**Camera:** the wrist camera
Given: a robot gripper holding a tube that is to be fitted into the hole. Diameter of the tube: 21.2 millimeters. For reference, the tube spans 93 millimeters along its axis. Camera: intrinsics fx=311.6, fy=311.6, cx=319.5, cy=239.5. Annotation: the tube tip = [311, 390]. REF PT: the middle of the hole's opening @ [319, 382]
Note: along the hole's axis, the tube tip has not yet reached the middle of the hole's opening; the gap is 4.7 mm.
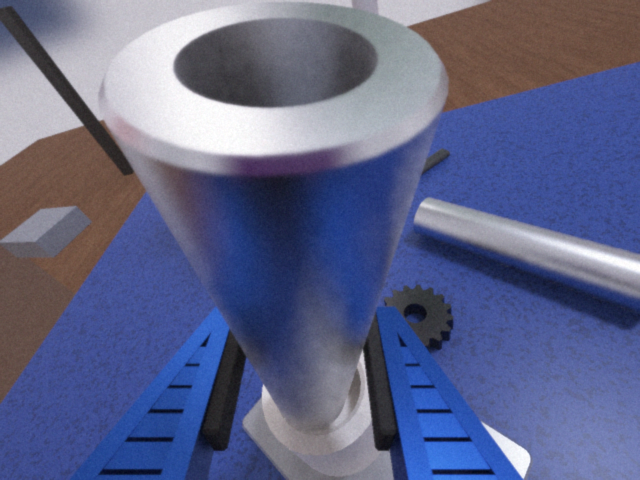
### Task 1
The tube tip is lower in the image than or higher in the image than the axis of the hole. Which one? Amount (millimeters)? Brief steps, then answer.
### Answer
Lower end at [311, 390], hole at [319, 382]
Gap along the axis ≈ 4.7 mm
Pushed straight in, it lands at [315, 395]
Its miss has a component of 12.6 px toward the bottom of the picture
Scale that way ≈ 3.29 px/mm
Offset = 12.6 / 3.29 = 3.8 mm
Answer: Lower, 3.8 mm
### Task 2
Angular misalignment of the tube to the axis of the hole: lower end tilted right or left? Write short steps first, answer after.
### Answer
Lower end at [311, 390]
50 mm back along its center line: [304, 325]
If it were straight, that would be at [240, 290]
The difference has a component of 65.3 px right
At about 5.18 px/mm, that's 65.3 / 5.18 = 12.6 mm
Its upper end leans asin(12.6 / 50) = 15° that way, so its lower end points left
Answer: Left
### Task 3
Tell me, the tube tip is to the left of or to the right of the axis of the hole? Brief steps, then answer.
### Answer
Lower end at [311, 390], hole at [319, 382]
Gap along the axis ≈ 4.7 mm
Pushed straight in, it lands at [315, 395]
Its miss has a component of 4.2 px left
Scale that way ≈ 3.09 px/mm
Offset = 4.2 / 3.09 = 1.4 mm
Answer: Left
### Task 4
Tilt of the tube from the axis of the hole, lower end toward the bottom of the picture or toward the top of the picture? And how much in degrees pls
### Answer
Up, 9°
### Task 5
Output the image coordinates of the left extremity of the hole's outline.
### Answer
[281, 387]
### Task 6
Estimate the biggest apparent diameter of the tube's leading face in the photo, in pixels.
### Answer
77 px
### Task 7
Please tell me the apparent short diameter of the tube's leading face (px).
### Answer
70 px
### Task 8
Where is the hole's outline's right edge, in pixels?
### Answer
[359, 378]
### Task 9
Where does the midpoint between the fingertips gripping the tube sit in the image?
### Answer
[305, 317]
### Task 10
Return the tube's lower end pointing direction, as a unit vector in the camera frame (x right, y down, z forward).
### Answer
[0.00, 0.61, 0.79]
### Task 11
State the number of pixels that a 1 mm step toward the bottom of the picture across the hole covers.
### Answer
3.2
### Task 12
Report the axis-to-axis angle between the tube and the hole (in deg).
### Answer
18°
